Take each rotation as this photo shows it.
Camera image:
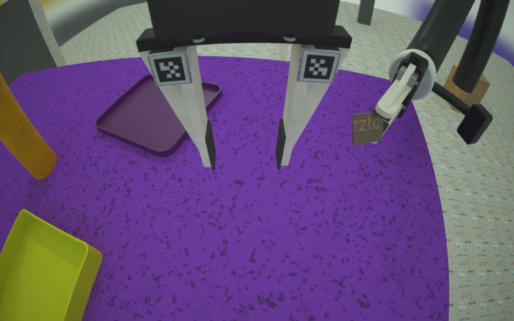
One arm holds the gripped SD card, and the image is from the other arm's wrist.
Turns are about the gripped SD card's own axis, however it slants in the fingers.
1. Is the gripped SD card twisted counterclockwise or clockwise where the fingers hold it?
Counterclockwise
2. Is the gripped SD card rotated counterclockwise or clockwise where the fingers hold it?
Counterclockwise
